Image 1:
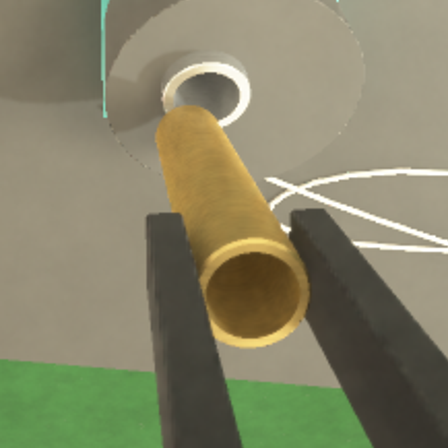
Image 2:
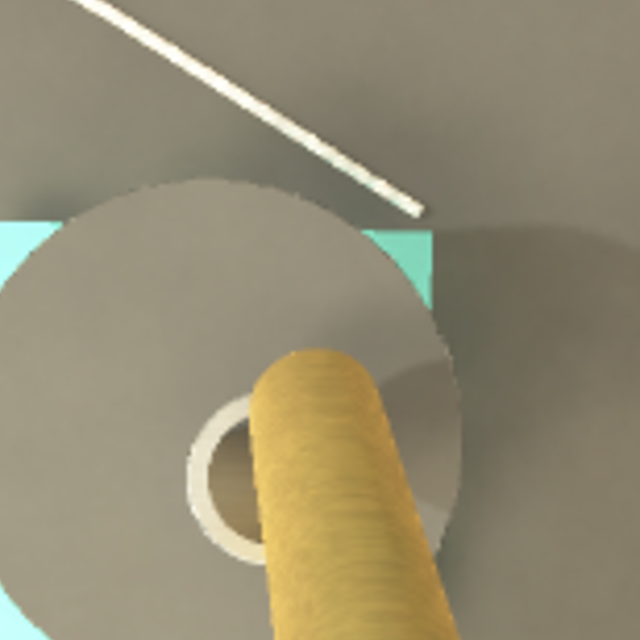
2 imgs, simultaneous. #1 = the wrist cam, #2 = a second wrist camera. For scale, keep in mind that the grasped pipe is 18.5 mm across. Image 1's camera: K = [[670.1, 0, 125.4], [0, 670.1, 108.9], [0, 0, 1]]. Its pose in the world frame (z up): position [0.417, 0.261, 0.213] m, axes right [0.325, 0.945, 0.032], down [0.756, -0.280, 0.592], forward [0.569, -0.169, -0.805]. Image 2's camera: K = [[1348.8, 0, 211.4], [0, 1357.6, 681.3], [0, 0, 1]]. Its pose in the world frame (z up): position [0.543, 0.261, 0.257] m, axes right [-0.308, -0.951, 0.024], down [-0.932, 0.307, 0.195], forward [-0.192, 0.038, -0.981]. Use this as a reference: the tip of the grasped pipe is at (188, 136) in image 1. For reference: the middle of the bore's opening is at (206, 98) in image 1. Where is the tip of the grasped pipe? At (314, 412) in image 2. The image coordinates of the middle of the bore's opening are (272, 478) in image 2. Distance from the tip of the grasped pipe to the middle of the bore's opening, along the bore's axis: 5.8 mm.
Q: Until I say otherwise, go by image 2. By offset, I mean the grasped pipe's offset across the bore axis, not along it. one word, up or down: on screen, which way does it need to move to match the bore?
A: down
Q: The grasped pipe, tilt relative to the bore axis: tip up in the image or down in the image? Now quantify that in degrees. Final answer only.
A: up, 28°
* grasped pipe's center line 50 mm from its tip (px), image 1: (214, 200)
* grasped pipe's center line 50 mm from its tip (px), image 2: (355, 595)
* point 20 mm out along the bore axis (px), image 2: (283, 473)
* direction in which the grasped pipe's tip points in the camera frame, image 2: [-0.03, -0.56, 0.83]
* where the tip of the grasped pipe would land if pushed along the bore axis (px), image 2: (310, 415)
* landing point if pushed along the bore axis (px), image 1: (186, 123)
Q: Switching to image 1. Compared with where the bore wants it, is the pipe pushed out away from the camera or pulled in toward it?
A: Pushed out
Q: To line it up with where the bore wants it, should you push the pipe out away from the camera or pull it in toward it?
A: Pull in
